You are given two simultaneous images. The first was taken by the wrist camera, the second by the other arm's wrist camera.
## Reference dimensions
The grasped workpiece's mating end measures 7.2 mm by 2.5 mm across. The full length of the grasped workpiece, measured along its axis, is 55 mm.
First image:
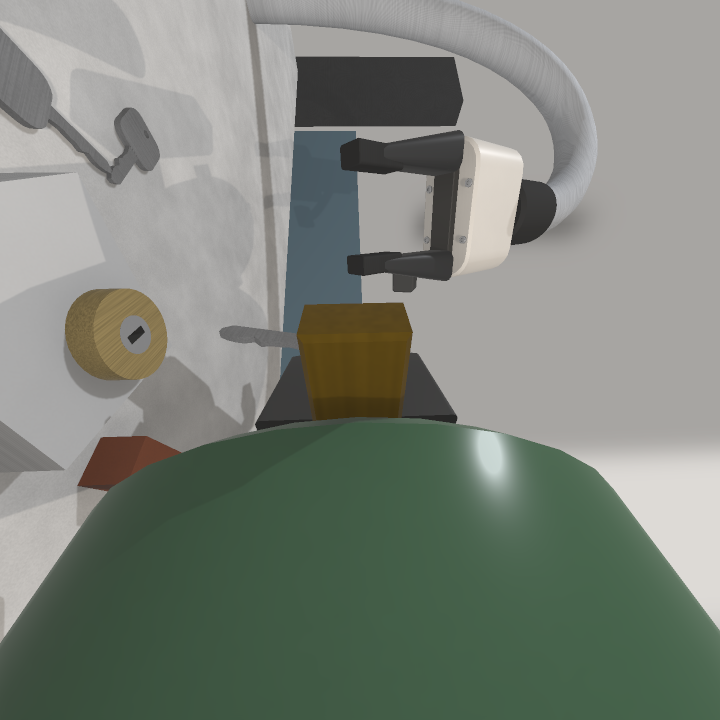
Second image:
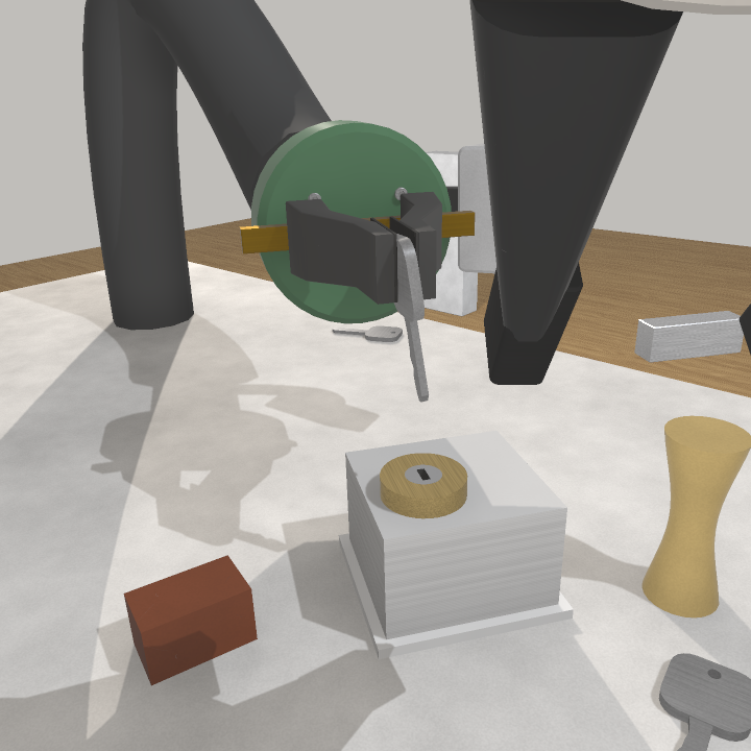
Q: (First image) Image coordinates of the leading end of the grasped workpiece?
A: (221, 332)
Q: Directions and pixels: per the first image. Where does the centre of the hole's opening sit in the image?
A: (136, 334)
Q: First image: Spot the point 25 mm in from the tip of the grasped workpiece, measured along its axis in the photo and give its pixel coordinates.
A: (293, 342)
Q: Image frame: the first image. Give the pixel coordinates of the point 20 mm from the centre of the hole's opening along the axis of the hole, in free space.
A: (195, 333)
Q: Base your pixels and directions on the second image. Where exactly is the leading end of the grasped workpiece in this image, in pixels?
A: (423, 400)
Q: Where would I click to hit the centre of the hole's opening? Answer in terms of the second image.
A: (423, 474)
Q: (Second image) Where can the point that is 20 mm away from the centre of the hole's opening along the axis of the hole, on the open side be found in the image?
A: (423, 423)
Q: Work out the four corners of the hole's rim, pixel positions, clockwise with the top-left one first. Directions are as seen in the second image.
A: (416, 469), (424, 468), (430, 479), (422, 480)
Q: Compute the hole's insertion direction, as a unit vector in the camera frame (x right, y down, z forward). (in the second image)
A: [0.03, 0.92, 0.38]
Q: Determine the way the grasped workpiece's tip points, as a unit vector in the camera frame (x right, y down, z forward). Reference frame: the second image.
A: [0.17, 0.93, 0.33]
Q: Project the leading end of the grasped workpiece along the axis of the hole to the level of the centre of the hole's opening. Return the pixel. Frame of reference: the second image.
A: (423, 474)
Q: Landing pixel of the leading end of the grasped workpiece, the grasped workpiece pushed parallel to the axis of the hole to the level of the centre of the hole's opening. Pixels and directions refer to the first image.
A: (136, 334)
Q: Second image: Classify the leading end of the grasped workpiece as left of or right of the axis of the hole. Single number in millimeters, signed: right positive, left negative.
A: 0.0
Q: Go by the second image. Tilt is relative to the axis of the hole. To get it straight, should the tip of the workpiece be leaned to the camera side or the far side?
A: Lean it 2° to the far side.
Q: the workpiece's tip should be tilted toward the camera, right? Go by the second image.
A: no
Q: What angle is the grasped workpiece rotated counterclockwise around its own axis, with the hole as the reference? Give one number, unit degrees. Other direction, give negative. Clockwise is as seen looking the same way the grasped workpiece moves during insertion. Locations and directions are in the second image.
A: 0
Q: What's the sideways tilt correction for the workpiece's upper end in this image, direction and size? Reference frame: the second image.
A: Right, 9°
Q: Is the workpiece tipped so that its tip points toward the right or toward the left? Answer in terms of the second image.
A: Its tip points toward the right.
